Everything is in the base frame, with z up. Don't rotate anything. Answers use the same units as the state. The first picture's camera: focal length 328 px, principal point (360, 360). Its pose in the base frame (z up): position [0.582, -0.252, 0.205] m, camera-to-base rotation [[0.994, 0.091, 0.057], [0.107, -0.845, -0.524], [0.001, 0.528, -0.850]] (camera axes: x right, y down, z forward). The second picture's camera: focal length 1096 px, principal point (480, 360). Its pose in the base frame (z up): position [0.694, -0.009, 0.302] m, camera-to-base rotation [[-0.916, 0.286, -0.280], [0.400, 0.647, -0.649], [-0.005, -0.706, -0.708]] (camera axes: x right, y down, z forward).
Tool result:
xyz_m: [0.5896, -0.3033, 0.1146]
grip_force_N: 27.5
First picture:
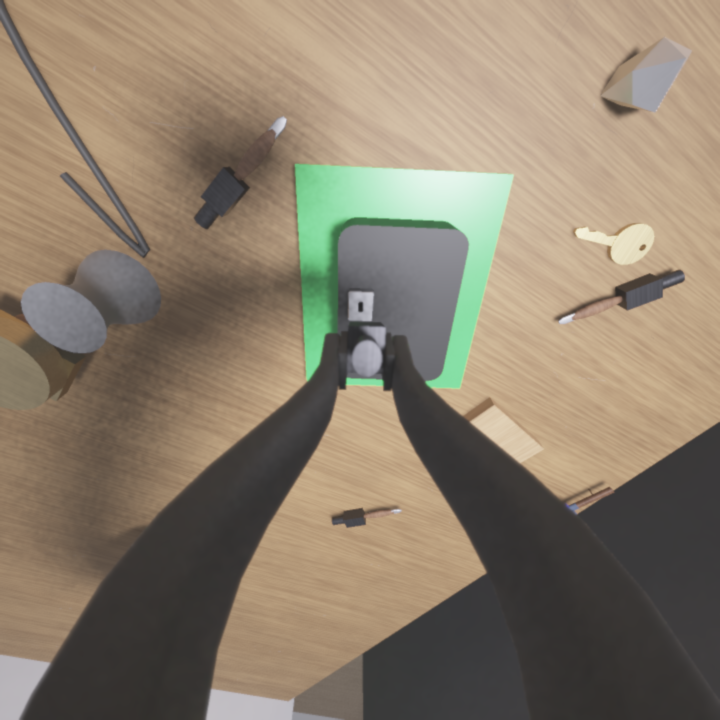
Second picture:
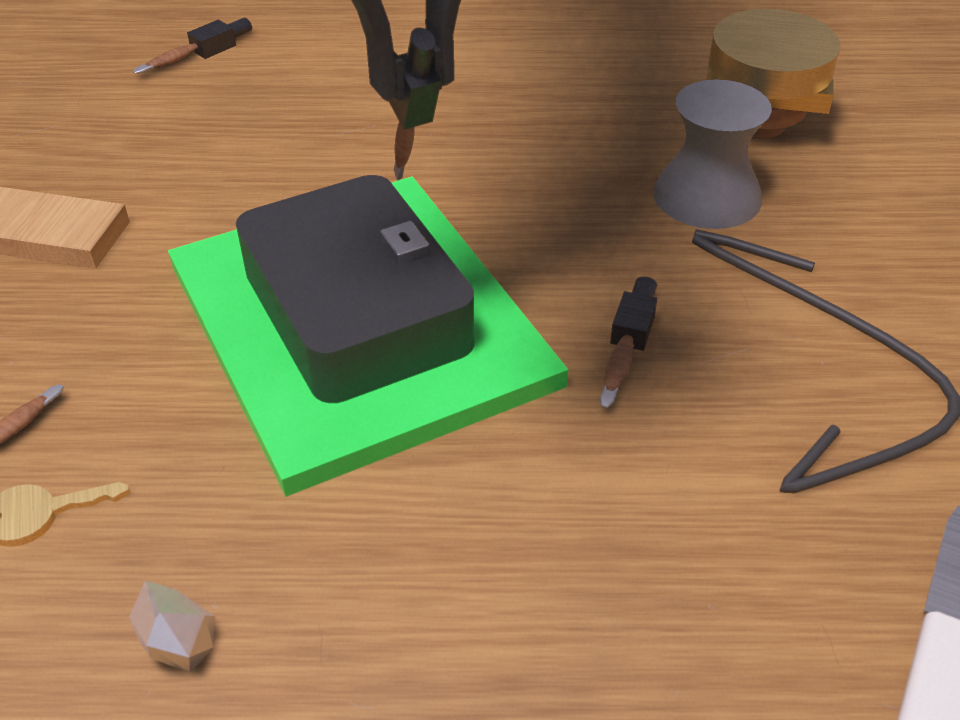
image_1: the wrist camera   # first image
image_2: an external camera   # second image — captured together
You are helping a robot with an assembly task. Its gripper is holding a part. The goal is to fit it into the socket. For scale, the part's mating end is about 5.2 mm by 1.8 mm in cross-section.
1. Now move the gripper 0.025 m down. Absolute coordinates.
[0.5896, -0.3033, 0.0896]
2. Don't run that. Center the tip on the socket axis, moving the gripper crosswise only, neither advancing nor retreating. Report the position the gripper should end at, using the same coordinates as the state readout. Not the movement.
[0.5884, -0.3033, 0.1146]
